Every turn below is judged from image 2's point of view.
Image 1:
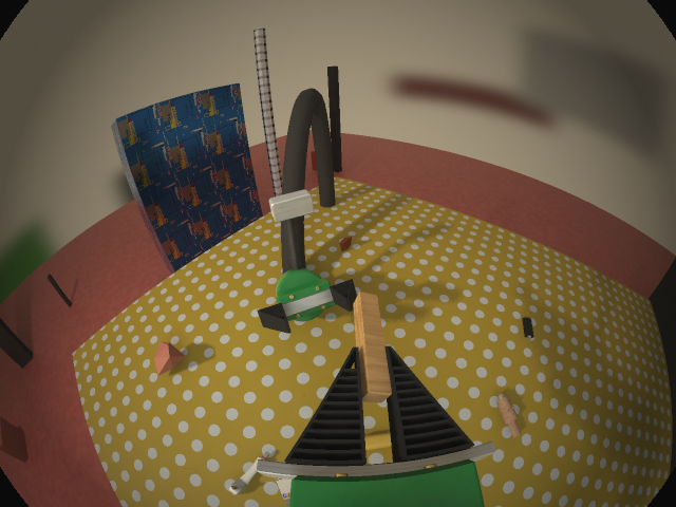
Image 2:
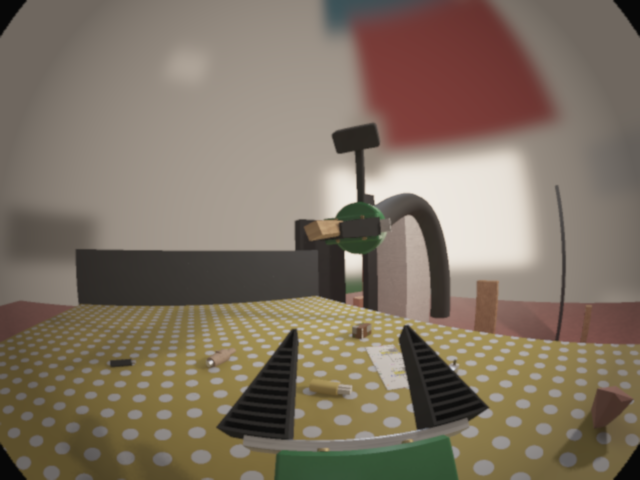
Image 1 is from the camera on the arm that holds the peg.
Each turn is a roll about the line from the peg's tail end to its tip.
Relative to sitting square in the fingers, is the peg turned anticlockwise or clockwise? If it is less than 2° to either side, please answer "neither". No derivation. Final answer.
Anticlockwise
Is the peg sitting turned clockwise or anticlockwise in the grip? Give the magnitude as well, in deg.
19° anticlockwise
